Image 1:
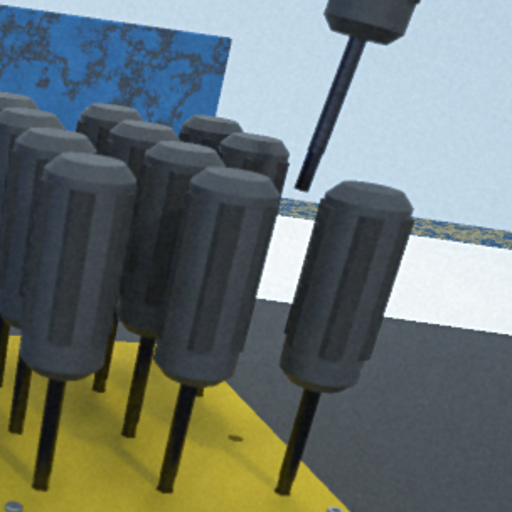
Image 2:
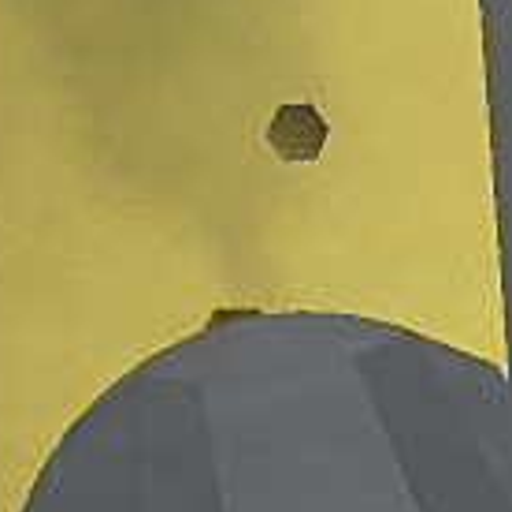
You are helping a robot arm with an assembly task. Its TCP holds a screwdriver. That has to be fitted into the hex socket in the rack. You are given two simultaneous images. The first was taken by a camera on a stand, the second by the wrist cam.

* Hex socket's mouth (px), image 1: [235, 438]
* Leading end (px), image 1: [301, 190]
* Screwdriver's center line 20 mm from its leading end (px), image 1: [330, 112]
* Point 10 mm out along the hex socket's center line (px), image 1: [243, 408]
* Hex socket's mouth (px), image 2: [297, 132]
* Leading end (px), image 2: [236, 346]
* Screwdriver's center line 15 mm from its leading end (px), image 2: [255, 421]
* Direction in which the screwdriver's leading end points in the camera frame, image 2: [-0.12, 0.01, 0.99]
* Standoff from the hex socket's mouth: 74 mm
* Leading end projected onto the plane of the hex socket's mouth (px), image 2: [298, 133]
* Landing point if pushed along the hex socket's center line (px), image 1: [235, 438]
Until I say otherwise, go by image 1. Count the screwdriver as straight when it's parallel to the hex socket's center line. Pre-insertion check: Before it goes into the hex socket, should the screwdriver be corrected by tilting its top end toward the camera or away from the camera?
Its top end should be tilted 3° toward the camera.
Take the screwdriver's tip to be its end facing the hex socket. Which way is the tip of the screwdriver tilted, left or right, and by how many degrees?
Left, 6 degrees
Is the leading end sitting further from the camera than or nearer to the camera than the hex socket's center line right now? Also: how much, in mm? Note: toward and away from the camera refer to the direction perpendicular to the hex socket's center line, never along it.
0 mm
